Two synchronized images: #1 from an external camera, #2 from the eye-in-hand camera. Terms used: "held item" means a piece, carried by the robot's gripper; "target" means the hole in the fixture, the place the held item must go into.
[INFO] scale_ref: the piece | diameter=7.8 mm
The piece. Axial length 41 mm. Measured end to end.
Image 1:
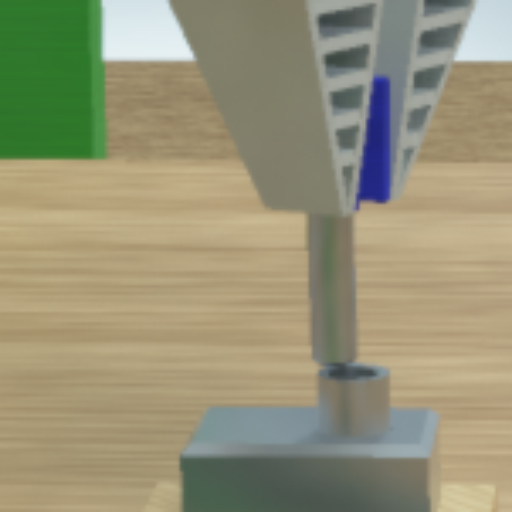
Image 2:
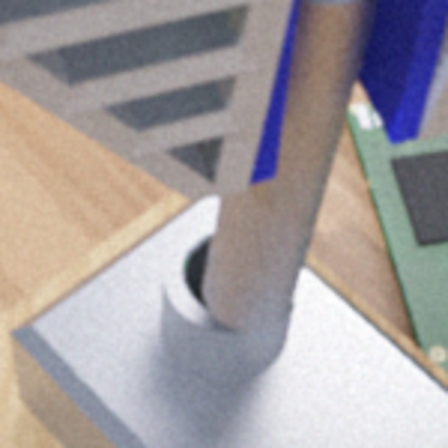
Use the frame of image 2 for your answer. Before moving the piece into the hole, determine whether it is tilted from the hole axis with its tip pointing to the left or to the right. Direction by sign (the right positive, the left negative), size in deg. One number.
-2
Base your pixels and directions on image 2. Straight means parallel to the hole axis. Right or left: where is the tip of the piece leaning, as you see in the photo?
left
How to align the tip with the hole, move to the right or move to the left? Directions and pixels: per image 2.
left
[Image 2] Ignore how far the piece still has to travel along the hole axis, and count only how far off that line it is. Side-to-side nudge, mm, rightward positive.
-2 mm
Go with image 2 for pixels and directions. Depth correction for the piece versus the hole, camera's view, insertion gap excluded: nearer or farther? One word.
farther
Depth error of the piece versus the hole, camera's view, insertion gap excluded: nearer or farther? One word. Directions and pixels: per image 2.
nearer
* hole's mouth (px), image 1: [353, 372]
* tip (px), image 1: [334, 361]
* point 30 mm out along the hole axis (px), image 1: [350, 195]
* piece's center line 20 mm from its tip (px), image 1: [331, 245]
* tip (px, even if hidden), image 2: [247, 296]
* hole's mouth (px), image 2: [232, 271]
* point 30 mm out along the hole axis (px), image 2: [264, 45]
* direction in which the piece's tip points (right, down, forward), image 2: [-0.04, 0.70, 0.72]
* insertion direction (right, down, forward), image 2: [-0.01, 0.69, 0.72]
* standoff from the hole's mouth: 1 mm
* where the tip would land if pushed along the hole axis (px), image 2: [246, 304]
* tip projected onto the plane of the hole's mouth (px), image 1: [335, 370]
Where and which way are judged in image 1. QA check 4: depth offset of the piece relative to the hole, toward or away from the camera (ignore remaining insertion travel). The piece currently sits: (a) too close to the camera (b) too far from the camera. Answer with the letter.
b
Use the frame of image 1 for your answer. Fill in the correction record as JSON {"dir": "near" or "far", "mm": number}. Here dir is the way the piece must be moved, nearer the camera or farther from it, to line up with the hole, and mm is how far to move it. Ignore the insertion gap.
{"dir": "near", "mm": 2}
